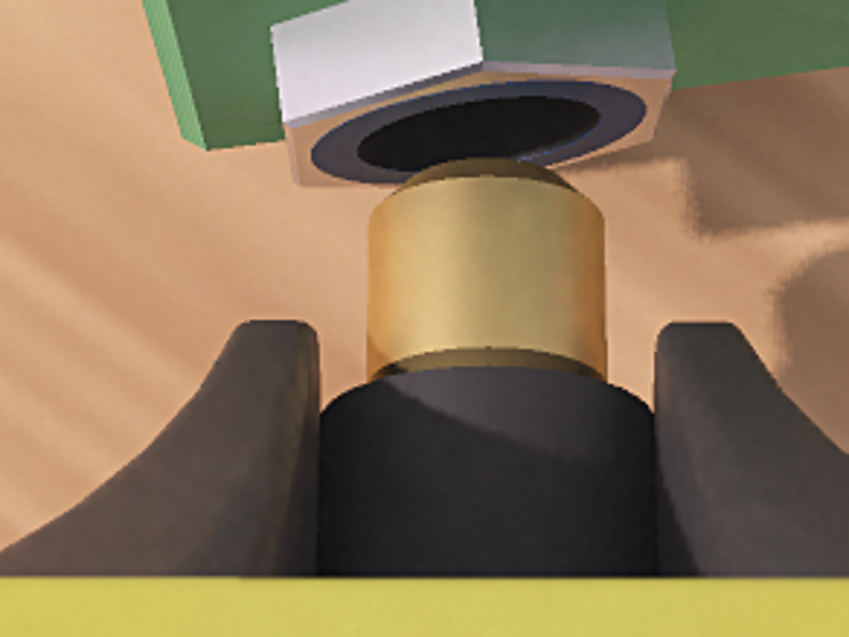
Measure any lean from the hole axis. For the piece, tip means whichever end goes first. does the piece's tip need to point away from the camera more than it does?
no
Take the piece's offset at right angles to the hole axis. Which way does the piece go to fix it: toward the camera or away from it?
Toward the camera, 3 mm.
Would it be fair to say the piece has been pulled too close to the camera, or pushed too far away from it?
pushed
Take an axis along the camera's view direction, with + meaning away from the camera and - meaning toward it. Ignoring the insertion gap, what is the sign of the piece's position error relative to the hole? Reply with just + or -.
+
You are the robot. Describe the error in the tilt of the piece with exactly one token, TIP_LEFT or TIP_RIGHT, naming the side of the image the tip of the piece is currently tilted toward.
TIP_RIGHT
